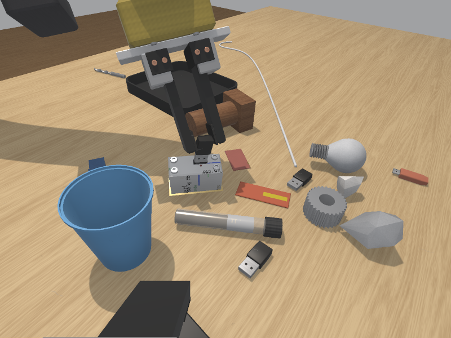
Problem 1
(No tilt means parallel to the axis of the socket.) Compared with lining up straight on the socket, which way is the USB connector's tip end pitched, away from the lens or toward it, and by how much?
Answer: Toward the lens, 4°
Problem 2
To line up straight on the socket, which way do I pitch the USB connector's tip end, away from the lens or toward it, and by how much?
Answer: Away from the lens, 4°
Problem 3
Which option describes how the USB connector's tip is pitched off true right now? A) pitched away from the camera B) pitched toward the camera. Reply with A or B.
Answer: B
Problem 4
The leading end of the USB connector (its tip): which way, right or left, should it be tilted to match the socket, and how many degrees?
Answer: Right, 10°
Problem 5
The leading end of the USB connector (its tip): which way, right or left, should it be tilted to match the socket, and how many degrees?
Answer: Right, 10°
